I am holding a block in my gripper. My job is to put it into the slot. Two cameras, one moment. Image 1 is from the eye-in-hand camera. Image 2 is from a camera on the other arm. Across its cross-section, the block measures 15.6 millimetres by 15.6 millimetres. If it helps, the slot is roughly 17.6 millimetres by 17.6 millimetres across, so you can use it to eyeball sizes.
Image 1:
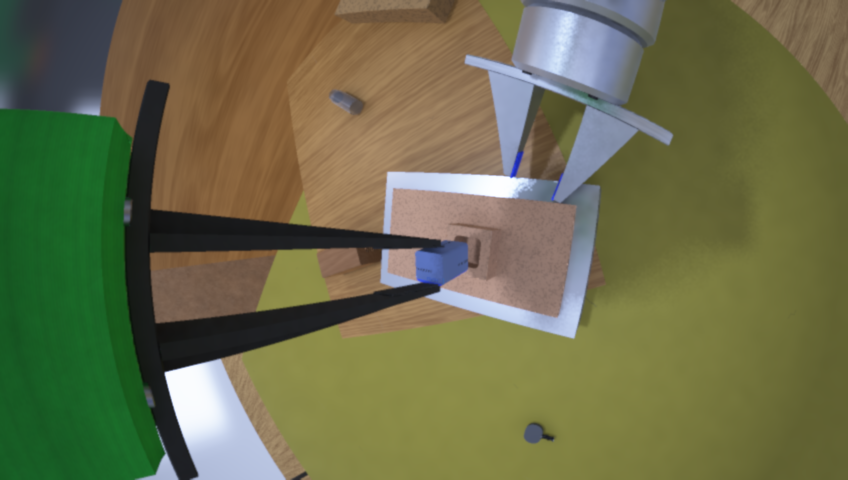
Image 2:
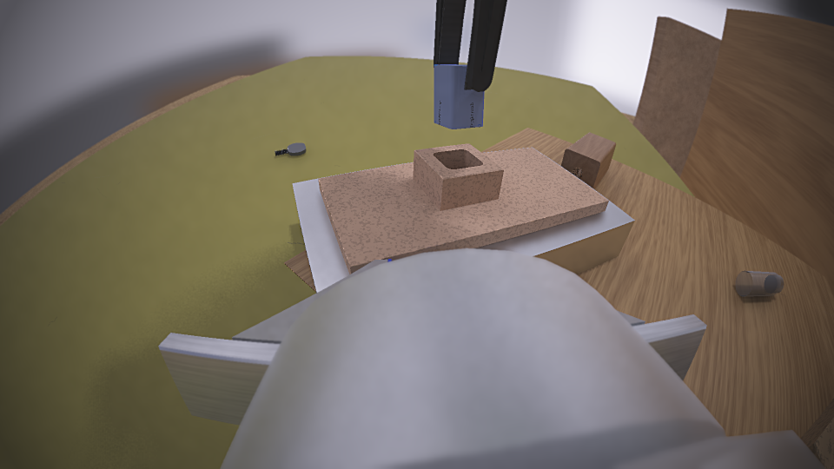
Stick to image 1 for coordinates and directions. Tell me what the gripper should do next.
Swing the block's back end 7° toward the top of the picture and 3° nearer to the camera, pivoting on its leading end. Turn it 3° clockwise, as seen from its back end. Shift the block 1.6 mm further from the camera. Then guide it straight in.
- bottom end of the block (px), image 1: (455, 255)
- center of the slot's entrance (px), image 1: (466, 251)
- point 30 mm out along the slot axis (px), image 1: (438, 258)
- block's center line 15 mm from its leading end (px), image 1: (439, 263)
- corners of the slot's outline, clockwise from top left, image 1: (454, 234), (481, 239), (478, 269), (451, 263)
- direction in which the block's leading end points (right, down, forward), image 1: [0.59, -0.21, 0.78]
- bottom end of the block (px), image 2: (458, 124)
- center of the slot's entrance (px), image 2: (457, 158)
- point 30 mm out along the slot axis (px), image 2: (464, 91)
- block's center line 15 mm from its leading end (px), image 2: (458, 88)
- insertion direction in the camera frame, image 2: [-0.04, 0.79, 0.61]
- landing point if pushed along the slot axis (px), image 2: (454, 159)
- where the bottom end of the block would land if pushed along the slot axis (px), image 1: (468, 252)
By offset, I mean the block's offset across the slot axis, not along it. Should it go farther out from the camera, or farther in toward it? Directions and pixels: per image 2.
Farther out from the camera, 1.0 mm.
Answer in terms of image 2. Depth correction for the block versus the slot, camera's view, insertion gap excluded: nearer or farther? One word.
farther
